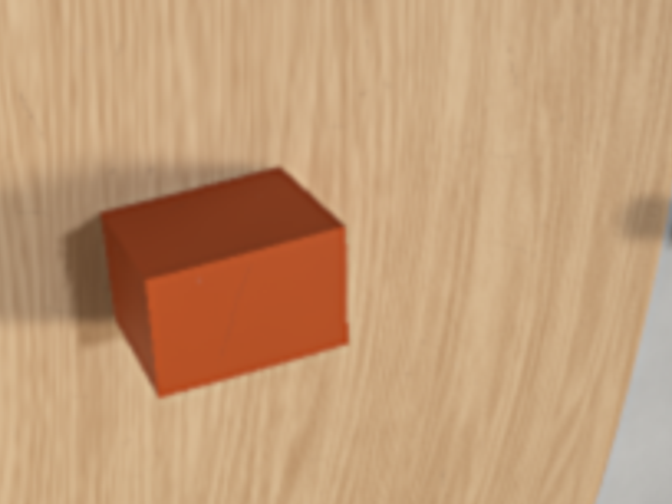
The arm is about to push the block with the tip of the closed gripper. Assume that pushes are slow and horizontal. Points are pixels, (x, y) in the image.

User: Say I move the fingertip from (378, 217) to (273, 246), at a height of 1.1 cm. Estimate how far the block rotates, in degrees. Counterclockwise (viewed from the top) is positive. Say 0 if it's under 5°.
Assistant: 0

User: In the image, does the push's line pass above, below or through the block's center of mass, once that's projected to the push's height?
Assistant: Through it

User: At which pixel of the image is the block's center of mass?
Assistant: (224, 277)

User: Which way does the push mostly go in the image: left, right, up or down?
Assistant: left
